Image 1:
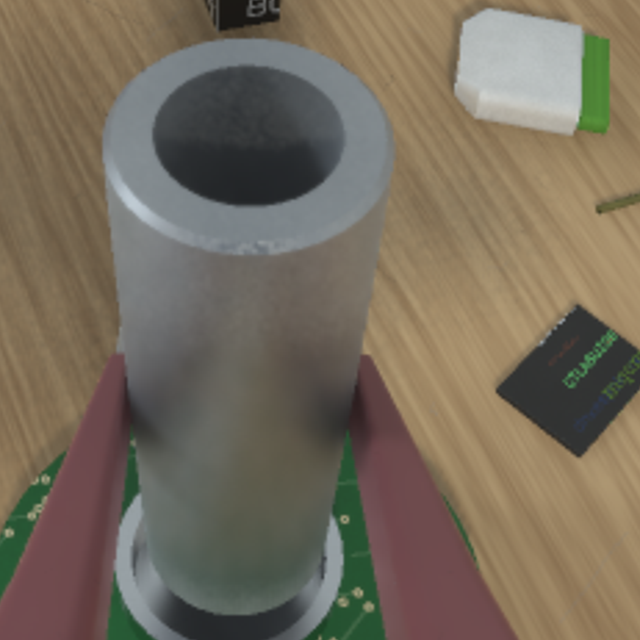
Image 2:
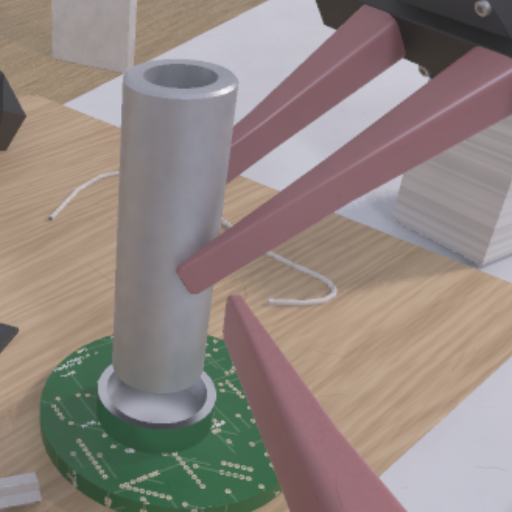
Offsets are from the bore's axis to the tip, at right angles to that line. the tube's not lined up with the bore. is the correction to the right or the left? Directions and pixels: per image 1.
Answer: to the left
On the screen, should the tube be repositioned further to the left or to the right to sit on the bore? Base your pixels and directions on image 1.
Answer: It should be repositioned further to the left.
